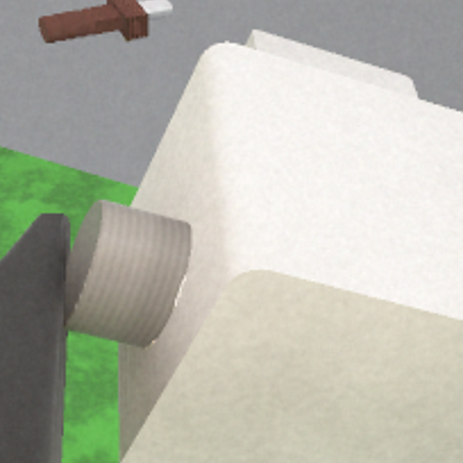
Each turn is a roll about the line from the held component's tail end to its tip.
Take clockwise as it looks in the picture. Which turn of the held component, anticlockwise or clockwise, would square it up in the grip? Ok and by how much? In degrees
Anticlockwise, 18.7 degrees

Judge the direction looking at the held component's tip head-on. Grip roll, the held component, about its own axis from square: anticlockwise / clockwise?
Anticlockwise
